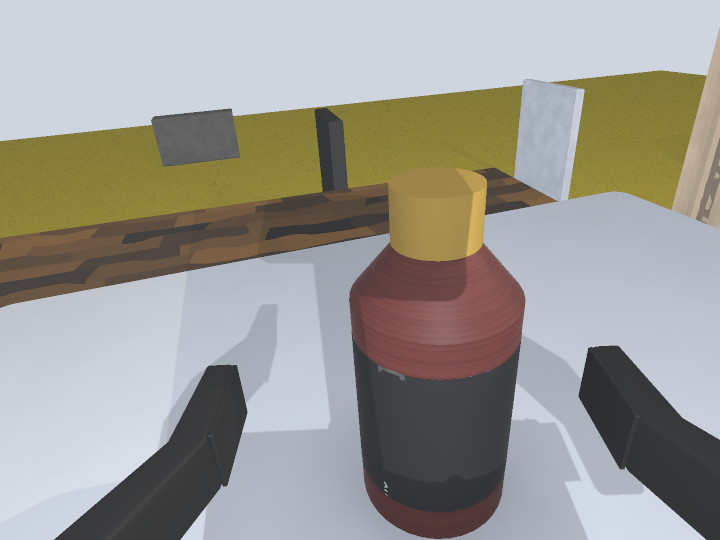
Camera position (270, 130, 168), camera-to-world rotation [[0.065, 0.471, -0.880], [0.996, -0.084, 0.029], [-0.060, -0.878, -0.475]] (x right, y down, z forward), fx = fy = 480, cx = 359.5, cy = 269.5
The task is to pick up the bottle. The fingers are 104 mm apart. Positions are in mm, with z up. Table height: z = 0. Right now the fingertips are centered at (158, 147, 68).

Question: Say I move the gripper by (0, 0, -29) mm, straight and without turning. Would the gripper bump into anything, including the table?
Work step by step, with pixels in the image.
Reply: Path of the gripper's tip: (411, 380) to (411, 446)
Height above the table: 68 mm to 39 mm
Nothing is in the way.
Answer: No

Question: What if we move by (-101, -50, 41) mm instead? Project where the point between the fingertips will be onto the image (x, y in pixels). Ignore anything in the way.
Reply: (262, 168)

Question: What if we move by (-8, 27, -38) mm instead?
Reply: (482, 439)

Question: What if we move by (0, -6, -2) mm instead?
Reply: (392, 386)

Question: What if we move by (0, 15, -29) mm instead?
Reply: (456, 443)
